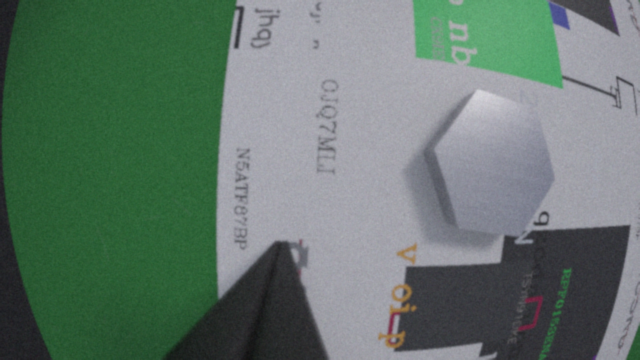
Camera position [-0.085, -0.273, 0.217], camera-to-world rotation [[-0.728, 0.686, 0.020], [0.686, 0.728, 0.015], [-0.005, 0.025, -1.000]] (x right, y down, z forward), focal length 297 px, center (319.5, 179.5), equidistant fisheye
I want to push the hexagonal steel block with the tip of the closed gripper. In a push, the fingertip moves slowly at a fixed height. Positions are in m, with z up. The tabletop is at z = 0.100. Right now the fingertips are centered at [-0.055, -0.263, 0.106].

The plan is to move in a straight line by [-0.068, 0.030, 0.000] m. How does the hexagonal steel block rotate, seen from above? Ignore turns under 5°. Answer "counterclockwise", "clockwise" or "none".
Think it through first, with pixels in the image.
The push goes from [282, 247] to [457, 181].
In the image, it goes mostly right.
The center of mass is at [494, 165].
The push's line passes through the center of mass.
Pushing right, through the center of mass, slides it with almost no turn.
Answer: none

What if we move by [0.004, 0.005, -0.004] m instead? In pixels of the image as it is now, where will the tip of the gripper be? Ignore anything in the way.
[285, 259]

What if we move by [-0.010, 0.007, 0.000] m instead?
[314, 243]
